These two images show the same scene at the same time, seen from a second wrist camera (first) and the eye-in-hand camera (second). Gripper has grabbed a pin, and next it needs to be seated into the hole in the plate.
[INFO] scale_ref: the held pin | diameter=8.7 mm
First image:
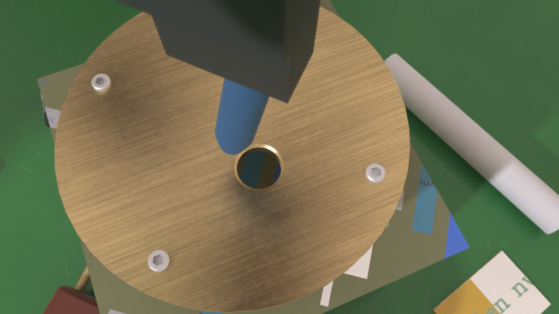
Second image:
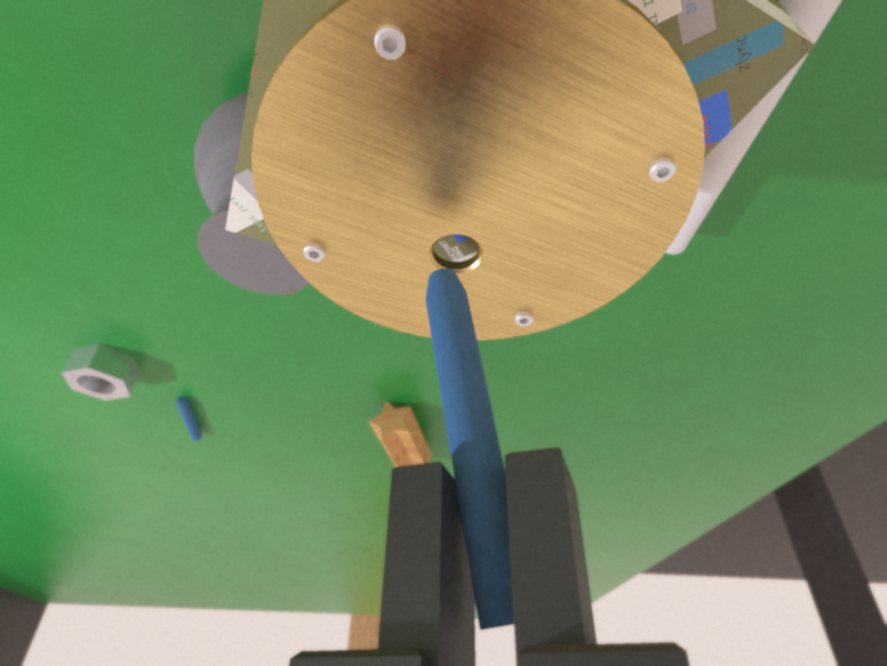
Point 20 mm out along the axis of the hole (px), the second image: [455, 321]
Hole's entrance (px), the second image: [456, 254]
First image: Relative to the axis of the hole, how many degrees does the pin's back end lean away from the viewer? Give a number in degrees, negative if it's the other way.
1
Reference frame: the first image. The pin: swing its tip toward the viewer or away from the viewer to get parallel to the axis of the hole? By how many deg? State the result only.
Away, 1 degree
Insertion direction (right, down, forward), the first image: [-0.01, 0.35, 0.94]
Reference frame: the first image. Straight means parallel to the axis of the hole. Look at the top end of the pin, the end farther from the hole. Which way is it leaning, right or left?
Right
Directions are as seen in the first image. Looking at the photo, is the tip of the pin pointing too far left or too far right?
It's pointing too far left.
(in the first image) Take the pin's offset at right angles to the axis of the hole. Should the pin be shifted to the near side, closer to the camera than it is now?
Yes
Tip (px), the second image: [442, 277]
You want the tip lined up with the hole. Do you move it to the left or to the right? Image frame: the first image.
Right
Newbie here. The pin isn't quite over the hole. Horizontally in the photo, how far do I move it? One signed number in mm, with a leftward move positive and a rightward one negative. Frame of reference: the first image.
-5.5 mm
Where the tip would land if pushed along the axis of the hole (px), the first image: [236, 161]
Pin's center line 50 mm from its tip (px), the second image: [488, 520]
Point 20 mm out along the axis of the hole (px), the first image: [256, 134]
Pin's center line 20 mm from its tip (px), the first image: [244, 97]
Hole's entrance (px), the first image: [258, 166]
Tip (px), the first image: [232, 142]
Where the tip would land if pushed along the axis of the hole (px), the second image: [443, 237]
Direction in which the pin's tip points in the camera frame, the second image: [-0.15, -0.85, 0.50]
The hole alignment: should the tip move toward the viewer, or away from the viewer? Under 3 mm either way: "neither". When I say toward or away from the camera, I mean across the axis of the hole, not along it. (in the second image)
Away
